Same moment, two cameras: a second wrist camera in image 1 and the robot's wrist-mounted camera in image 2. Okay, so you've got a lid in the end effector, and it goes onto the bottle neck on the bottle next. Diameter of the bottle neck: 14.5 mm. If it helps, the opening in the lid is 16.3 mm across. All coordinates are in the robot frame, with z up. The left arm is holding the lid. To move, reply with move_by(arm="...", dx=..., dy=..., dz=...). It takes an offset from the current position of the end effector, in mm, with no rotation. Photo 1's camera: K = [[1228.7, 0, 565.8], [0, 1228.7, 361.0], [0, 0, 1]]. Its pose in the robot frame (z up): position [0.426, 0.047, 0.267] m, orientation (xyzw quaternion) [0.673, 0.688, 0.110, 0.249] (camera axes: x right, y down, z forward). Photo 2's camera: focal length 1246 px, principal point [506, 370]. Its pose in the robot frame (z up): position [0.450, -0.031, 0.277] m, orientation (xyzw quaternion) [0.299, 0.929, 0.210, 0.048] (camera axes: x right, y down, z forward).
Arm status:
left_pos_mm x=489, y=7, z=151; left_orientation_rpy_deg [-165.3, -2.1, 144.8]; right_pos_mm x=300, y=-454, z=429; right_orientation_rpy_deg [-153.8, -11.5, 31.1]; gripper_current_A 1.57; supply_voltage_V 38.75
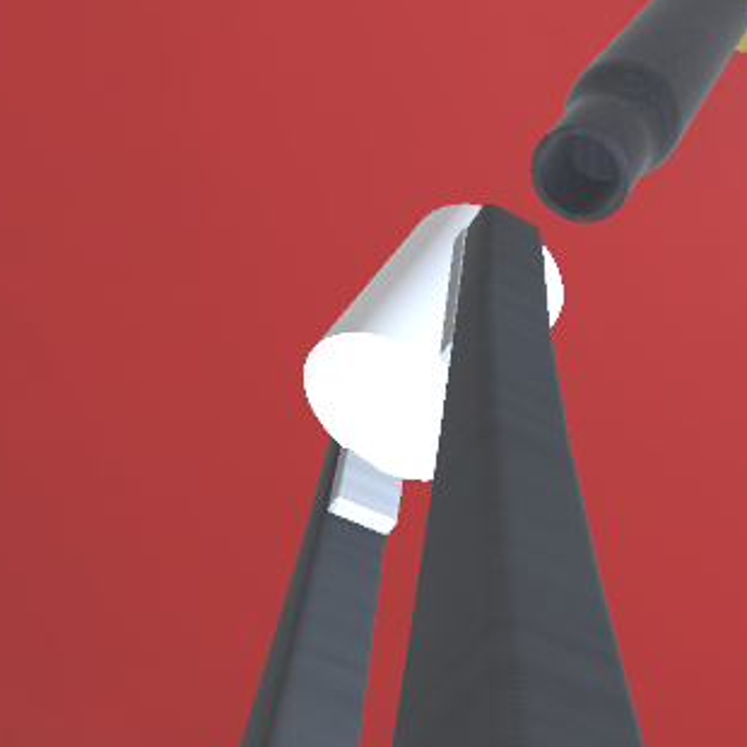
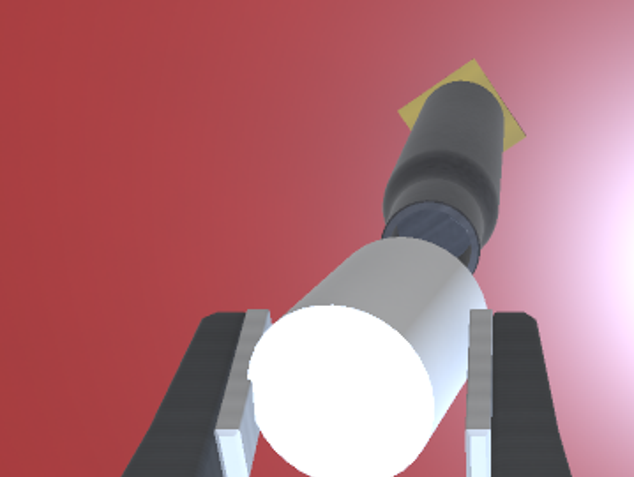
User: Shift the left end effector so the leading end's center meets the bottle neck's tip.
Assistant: move_by(arm="left", dx=1, dy=4, dz=-35)

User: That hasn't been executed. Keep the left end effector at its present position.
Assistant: move_by(arm="left", dx=0, dy=0, dz=0)
